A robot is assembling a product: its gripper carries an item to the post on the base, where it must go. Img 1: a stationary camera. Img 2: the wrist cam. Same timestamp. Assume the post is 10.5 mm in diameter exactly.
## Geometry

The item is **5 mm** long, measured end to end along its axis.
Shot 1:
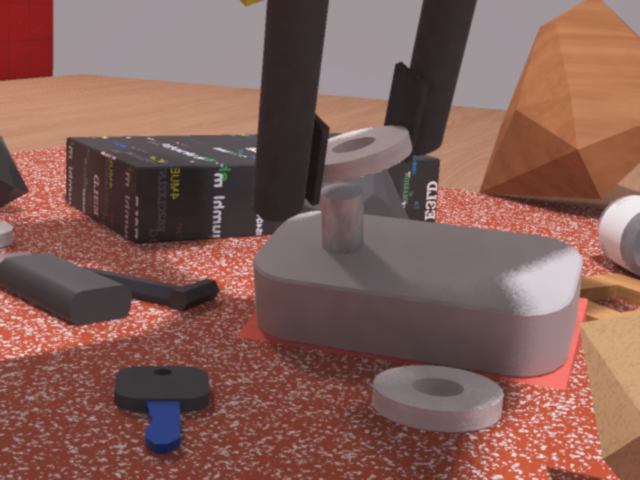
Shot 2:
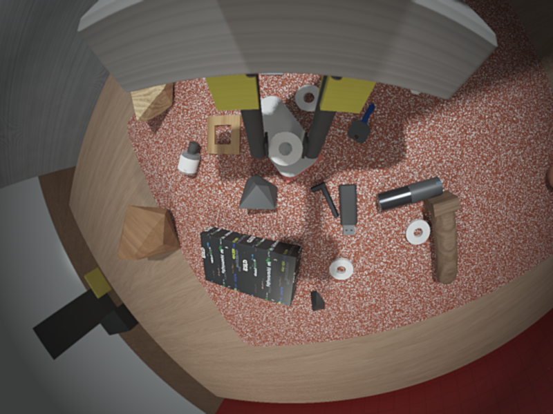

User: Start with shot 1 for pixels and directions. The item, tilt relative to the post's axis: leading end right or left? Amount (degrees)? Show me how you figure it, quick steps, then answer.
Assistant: Leading end at x=358, y=162
10 mm back along its center line: x=348, y=124
If it were straight, that would be at x=357, y=124
The difference has a component of 9.8 px left
At about 4.15 px/mm, that's 9.8 / 4.15 = 2.4 mm
Its back end leans asin(2.4 / 10) = 14° that way, so its leading end points right
So: right, 14°
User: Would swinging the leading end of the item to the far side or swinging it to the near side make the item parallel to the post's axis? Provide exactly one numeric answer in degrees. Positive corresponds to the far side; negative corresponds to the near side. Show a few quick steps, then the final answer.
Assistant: If it were straight, the item would be seen about 68° from end-on
It's seen about 75° from end-on
Its back end leans 75 - 68 = 7° to the far side, so its leading end points to the near side
So: 7
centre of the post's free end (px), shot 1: x=341, y=191
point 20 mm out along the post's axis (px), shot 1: x=340, y=114
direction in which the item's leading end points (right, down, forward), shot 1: [0.26, 0.91, 0.32]
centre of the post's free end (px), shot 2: x=290, y=150
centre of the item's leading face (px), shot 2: x=285, y=148
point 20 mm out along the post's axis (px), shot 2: x=289, y=148
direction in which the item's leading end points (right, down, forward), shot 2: [0.00, -0.39, 0.92]
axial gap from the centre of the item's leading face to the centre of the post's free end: 7.1 mm
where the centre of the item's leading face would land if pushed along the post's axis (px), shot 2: x=286, y=149
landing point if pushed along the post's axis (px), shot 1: x=358, y=189
